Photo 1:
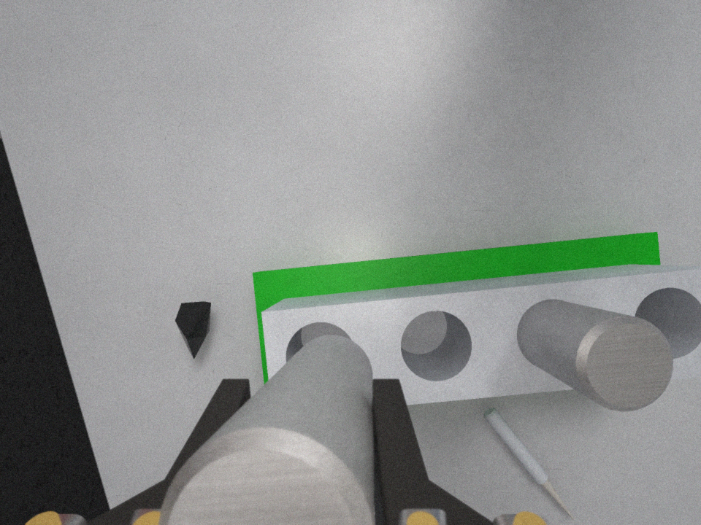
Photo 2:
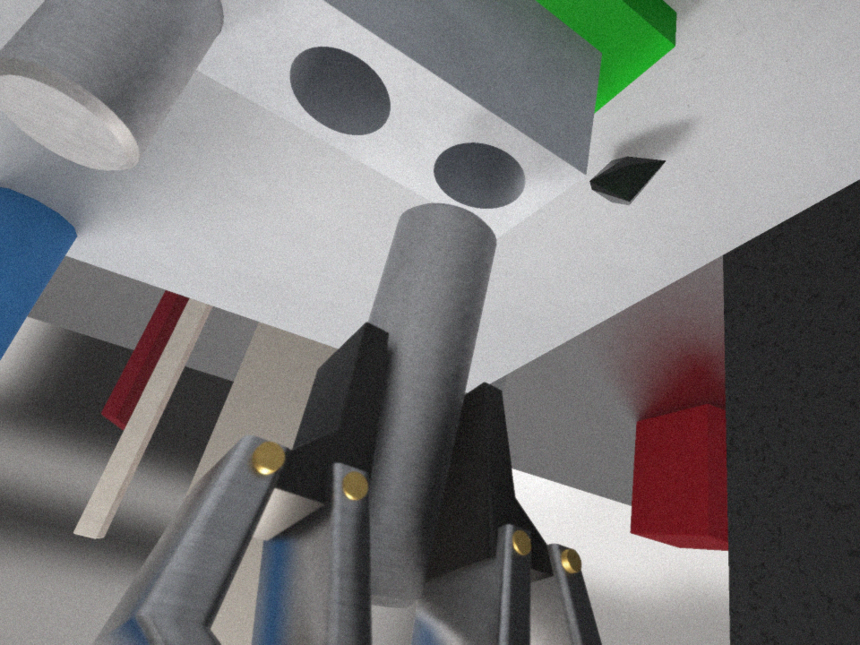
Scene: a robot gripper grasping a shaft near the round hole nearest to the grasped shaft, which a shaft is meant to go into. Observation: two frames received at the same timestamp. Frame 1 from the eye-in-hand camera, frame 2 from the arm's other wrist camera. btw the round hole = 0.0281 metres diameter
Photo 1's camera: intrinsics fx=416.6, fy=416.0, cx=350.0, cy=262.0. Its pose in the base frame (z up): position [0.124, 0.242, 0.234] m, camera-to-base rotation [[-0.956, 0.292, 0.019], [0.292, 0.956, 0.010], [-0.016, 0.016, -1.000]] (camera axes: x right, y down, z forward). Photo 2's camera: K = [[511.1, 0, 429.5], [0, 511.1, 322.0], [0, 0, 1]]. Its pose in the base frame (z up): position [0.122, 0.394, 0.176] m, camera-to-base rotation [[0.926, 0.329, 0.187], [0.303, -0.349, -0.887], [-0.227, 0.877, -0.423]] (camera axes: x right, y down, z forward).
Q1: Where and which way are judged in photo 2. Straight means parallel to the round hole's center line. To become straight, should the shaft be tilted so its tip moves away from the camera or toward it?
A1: It should be tilted so its tip moves away from the camera.

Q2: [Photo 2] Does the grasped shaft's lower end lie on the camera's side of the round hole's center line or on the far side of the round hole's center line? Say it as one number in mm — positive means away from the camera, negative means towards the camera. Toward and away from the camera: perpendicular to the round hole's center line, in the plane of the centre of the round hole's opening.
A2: -3.2
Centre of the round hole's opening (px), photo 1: [320, 357]
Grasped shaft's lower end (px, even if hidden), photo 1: [332, 375]
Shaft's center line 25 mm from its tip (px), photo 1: [323, 395]
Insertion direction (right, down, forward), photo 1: [0.02, -0.02, 1.00]
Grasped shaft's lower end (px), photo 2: [448, 229]
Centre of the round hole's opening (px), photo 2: [478, 178]
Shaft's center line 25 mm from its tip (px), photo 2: [427, 310]
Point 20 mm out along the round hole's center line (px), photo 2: [465, 231]
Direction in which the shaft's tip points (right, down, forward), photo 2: [0.23, -0.90, 0.36]
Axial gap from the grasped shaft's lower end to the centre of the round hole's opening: 23.1 mm
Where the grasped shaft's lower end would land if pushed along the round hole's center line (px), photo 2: [464, 166]
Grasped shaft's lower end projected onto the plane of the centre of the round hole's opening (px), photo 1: [335, 358]

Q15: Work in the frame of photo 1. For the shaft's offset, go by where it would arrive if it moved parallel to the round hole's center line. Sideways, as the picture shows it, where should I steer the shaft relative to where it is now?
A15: Further left
